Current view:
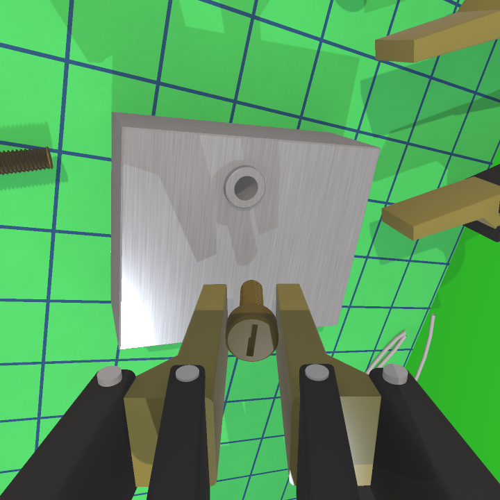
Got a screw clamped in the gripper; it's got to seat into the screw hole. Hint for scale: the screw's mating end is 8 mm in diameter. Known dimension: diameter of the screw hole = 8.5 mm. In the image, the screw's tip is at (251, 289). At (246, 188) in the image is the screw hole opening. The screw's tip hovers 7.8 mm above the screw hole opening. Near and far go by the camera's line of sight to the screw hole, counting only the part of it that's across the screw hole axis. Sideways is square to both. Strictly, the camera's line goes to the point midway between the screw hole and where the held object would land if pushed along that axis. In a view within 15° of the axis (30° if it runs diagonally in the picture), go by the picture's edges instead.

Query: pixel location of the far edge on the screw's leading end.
(258, 297)
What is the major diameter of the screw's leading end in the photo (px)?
22 px
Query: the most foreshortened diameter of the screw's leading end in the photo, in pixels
19 px
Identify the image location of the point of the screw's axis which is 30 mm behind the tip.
(251, 335)
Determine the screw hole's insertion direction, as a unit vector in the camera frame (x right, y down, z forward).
[-0.36, -0.40, 0.84]
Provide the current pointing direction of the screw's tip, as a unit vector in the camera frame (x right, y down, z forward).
[0.00, -0.35, 0.94]
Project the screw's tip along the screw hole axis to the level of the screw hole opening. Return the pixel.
(243, 279)
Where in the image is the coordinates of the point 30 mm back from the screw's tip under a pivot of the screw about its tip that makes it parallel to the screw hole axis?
(288, 338)
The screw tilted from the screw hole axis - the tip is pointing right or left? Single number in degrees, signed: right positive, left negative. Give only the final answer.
13
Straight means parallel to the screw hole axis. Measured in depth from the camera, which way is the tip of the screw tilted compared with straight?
Away from the camera
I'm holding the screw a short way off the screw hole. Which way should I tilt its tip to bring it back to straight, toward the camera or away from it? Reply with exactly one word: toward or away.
toward
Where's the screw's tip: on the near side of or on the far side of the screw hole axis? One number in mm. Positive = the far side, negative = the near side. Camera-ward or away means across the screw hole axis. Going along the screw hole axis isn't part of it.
26.2
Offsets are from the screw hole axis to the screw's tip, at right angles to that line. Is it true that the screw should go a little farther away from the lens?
No
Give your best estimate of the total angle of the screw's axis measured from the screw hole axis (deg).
22°
